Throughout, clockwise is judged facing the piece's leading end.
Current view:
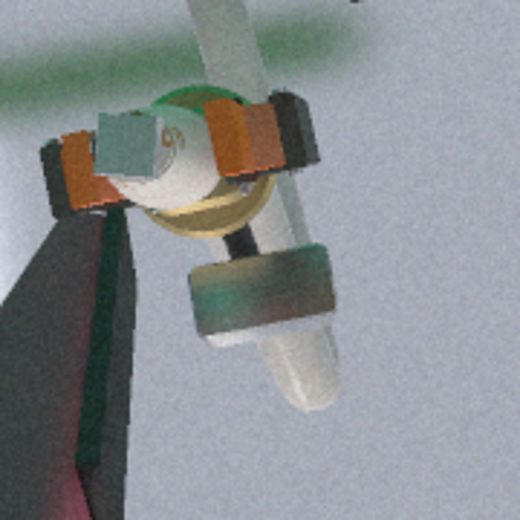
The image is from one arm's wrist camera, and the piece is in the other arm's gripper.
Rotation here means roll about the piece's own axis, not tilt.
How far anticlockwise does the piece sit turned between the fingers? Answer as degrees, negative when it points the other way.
-16
